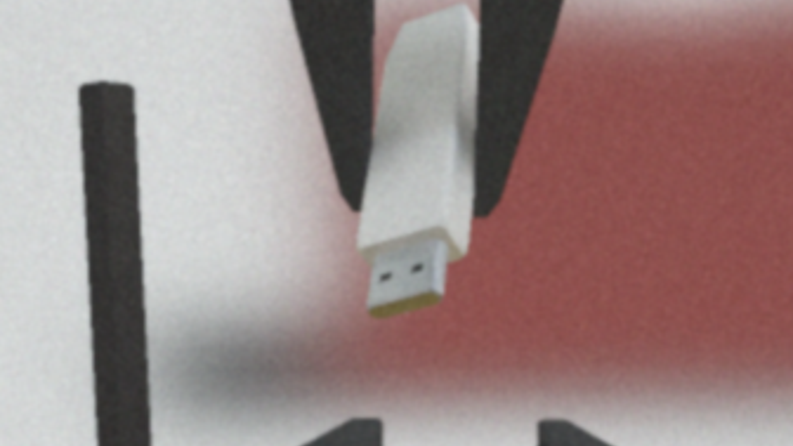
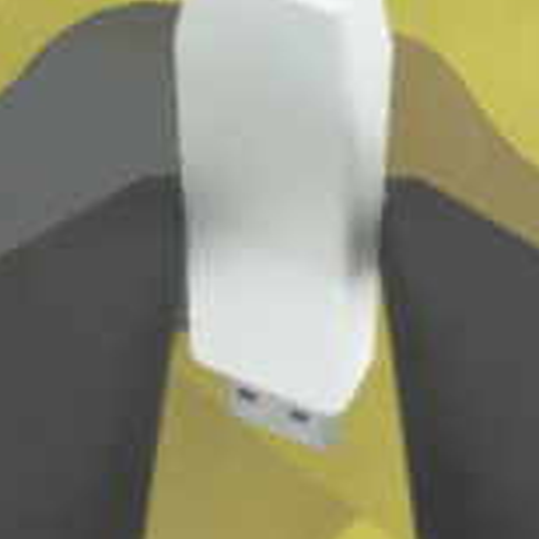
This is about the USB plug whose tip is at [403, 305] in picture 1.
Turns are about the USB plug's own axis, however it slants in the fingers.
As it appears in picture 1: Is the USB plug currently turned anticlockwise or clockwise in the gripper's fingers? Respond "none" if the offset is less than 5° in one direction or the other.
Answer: Anticlockwise

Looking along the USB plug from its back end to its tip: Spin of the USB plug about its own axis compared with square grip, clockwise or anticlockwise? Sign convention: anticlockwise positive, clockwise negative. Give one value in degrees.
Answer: -25

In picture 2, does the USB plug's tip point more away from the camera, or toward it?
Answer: Away
